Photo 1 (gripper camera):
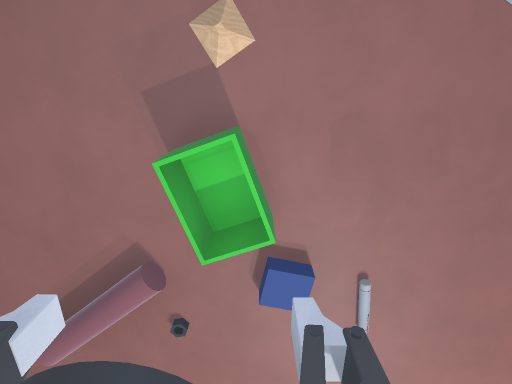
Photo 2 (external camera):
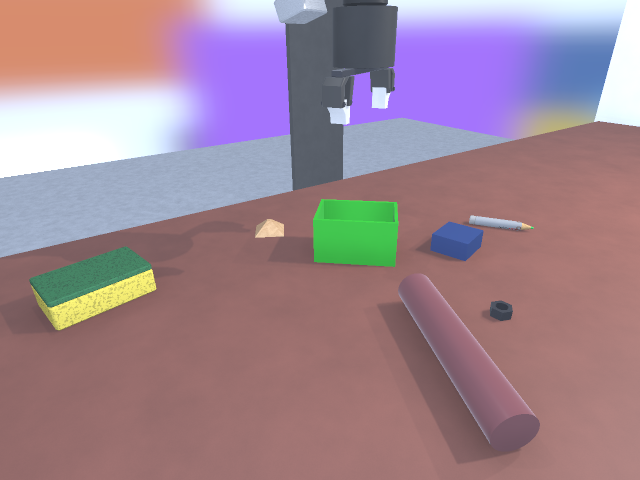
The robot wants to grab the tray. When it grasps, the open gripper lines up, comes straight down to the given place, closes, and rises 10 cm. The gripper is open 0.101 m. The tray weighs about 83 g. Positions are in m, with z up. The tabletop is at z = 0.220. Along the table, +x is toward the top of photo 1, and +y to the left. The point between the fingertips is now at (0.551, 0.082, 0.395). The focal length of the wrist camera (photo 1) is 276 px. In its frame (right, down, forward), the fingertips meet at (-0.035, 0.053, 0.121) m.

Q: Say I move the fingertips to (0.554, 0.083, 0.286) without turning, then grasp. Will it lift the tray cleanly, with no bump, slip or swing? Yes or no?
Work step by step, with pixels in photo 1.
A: Open fingertips: (149, 208) and (274, 209)
Their height above the table: 0.066 m
Way in: clear.
Between the pads: nothing. They close 0.008 m short of it.
Answer: No
